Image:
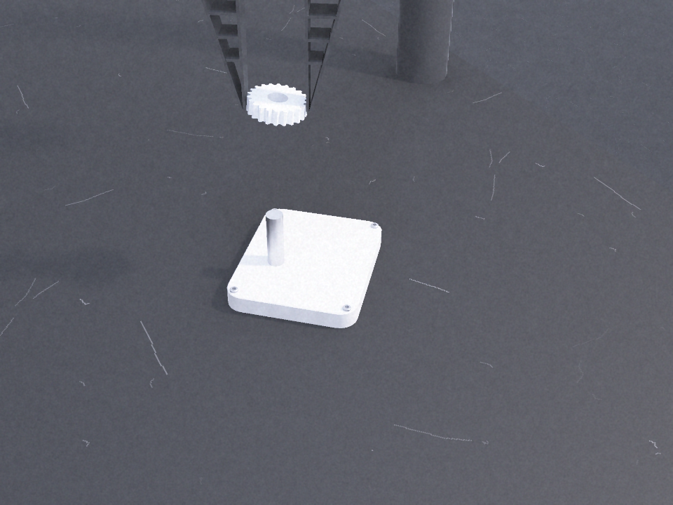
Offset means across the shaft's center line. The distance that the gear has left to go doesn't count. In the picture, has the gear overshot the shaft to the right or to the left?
It has overshot to the right.

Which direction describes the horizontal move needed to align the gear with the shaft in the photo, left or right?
Left

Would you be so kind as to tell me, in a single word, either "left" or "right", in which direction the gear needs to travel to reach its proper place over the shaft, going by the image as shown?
left

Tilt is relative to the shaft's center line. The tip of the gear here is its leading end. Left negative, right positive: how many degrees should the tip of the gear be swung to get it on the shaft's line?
6°

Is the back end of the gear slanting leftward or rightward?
It slants rightward.

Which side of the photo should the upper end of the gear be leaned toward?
The left.
